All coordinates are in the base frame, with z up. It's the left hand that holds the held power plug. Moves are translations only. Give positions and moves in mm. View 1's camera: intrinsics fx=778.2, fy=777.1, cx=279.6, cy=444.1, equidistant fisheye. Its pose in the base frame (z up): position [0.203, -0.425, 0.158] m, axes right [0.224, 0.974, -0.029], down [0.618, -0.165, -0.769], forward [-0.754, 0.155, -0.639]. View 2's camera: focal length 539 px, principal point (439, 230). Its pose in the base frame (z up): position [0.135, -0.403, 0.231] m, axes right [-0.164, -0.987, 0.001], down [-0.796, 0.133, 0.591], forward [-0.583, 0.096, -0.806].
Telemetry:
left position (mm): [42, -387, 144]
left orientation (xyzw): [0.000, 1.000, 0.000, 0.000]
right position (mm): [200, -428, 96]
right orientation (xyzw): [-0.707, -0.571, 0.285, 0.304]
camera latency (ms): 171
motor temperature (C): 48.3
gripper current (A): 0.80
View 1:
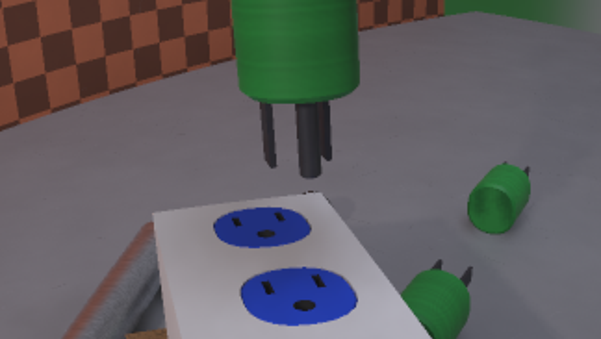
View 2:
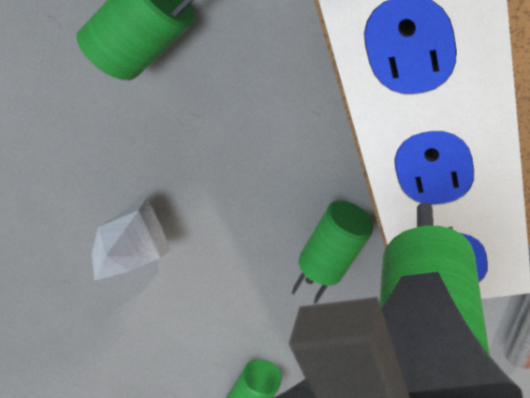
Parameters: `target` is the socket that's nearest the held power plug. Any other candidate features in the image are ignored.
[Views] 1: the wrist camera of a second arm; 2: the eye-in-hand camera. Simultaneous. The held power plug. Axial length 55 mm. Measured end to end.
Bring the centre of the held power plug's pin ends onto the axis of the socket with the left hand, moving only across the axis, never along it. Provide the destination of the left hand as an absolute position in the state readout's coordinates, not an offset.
[42, -389, 144]
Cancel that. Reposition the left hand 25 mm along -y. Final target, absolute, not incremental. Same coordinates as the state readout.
[42, -412, 144]
